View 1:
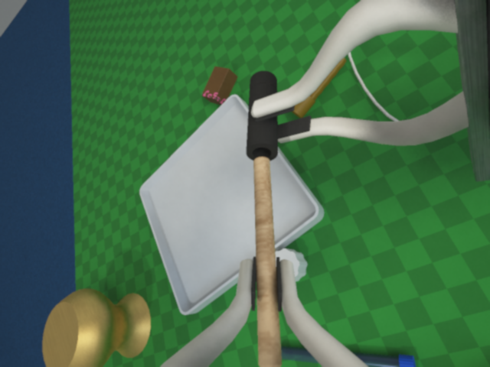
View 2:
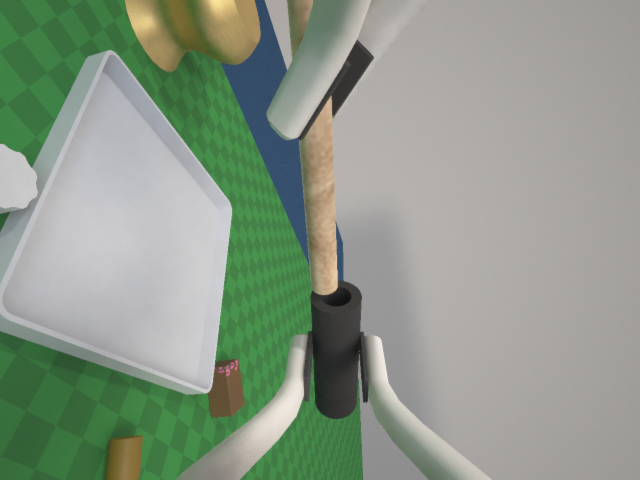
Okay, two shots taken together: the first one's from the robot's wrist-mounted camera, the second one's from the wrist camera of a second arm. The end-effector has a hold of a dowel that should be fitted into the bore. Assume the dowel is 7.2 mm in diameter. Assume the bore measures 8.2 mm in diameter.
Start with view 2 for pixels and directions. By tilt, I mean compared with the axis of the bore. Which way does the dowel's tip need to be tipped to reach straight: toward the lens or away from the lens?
Toward the lens, by 2.5°.

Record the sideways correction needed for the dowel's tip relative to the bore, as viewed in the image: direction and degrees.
Left, 1.7°

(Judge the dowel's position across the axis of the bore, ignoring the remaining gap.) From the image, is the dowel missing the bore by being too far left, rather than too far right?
Yes

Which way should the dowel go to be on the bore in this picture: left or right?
right

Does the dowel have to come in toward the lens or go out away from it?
in

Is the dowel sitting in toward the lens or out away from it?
out
